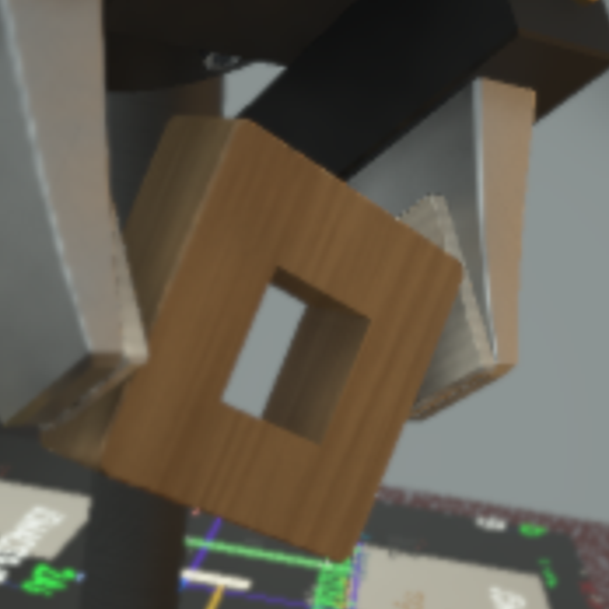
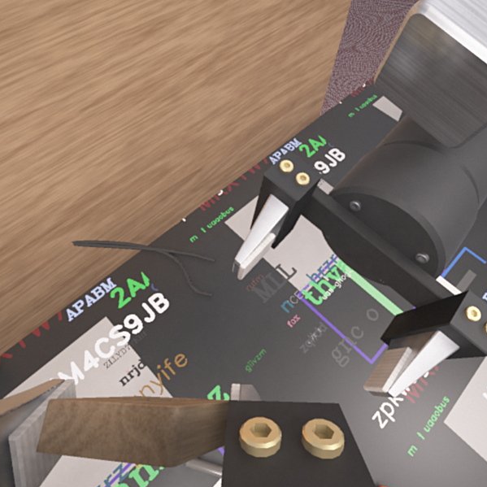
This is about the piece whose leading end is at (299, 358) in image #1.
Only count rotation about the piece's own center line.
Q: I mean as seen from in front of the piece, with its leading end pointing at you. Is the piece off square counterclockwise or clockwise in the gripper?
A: clockwise

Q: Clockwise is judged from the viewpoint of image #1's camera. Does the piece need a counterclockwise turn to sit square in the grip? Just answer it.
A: yes
